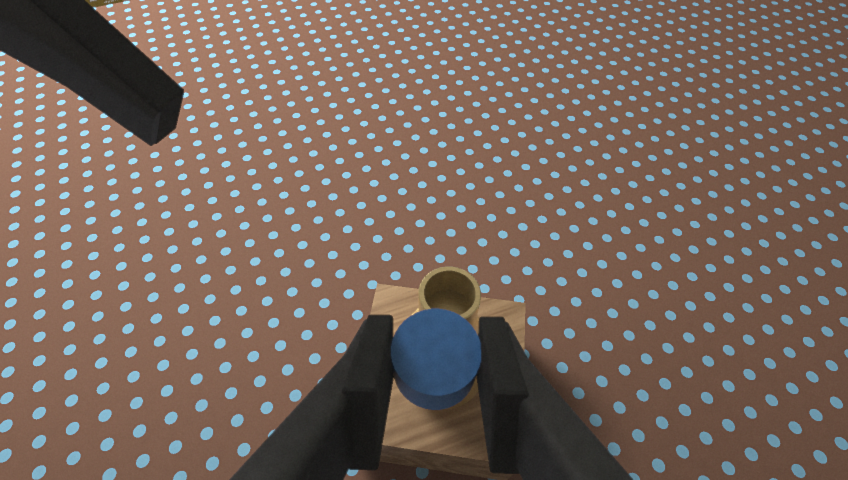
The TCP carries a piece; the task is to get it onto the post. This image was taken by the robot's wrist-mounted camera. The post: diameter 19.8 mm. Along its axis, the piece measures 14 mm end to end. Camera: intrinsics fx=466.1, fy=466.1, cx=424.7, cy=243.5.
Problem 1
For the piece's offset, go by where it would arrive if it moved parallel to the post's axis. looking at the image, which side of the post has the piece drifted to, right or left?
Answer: left
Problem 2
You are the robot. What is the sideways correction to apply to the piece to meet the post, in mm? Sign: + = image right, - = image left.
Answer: +2.3 mm
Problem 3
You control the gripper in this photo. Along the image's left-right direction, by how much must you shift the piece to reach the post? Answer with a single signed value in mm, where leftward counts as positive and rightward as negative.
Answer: -2.3 mm
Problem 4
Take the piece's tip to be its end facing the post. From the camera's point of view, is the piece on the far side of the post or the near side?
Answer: The near side
